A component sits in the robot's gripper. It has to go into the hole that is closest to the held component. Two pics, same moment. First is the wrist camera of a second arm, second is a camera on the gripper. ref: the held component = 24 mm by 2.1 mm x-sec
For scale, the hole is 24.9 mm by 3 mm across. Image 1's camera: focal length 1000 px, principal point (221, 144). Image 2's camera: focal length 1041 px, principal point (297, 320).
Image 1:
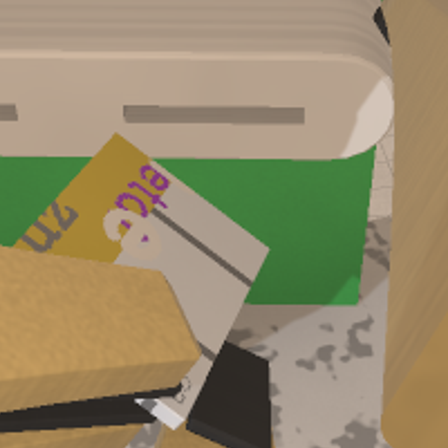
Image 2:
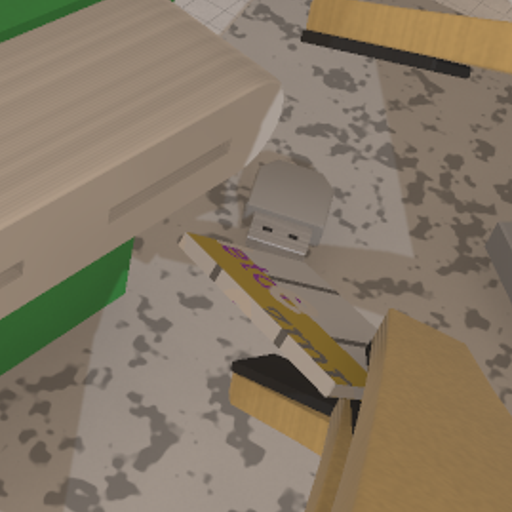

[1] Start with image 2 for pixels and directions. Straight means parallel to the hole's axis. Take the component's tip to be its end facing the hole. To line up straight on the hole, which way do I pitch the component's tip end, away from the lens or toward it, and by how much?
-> Toward the lens, 20°
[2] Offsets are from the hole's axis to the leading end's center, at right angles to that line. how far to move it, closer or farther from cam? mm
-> farther, 1.7 mm
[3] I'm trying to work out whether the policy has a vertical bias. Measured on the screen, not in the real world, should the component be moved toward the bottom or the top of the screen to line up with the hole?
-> Top
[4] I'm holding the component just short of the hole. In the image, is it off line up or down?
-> down
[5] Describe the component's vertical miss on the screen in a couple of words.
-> Too far down
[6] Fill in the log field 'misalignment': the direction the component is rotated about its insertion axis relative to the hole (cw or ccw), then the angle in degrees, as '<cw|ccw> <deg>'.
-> cw 32
